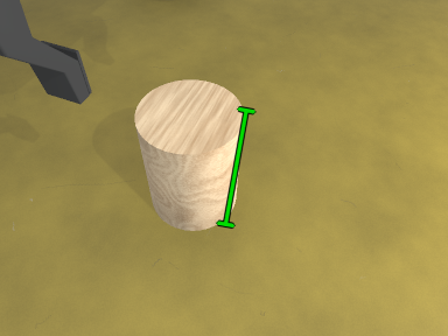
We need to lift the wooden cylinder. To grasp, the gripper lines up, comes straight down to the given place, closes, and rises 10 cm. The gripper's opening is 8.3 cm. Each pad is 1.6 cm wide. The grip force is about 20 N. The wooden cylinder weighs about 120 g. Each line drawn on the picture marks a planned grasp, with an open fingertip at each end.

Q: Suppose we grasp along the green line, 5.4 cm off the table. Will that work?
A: No
